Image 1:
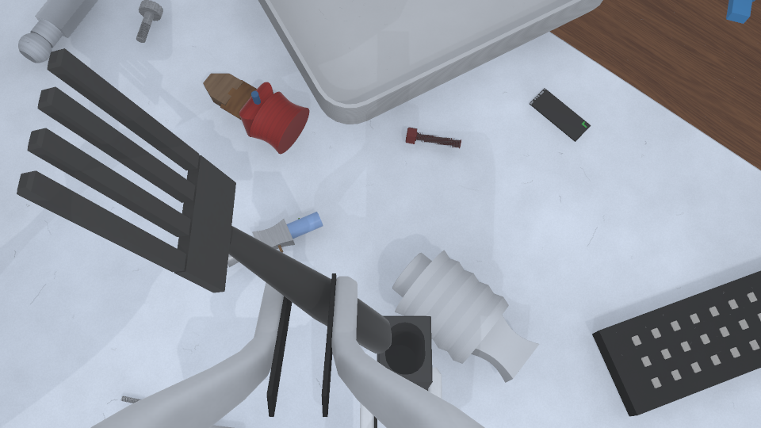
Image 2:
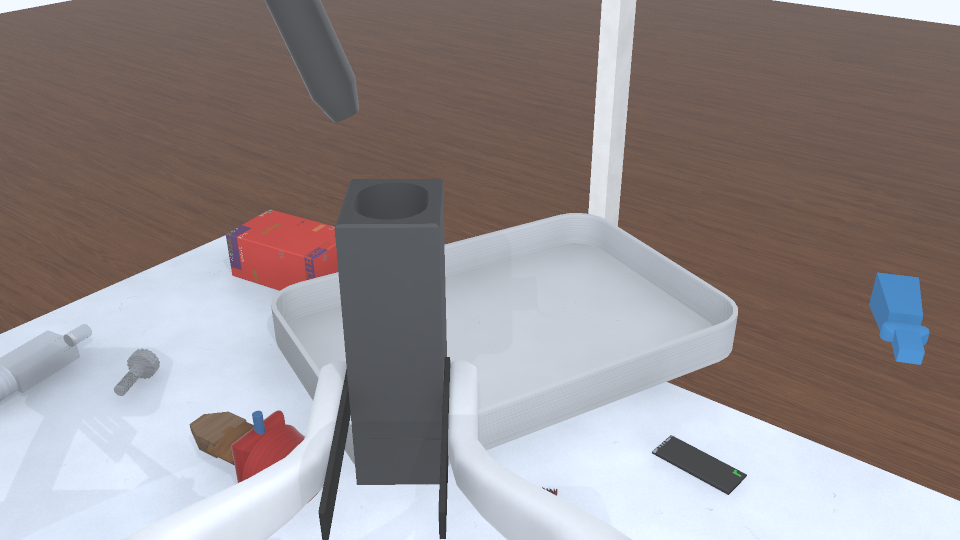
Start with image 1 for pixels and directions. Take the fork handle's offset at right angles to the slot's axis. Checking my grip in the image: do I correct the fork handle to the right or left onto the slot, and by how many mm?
Right, 5.6 mm

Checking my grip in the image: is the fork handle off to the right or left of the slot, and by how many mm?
Left, 5.6 mm

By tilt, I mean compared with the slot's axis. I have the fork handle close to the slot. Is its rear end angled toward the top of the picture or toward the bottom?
Top

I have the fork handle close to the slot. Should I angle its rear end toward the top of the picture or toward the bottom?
Bottom

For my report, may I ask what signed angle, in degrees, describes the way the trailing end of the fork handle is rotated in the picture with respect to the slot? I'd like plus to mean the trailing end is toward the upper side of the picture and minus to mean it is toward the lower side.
+3.1°

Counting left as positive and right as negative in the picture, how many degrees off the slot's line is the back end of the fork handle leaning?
21.5°
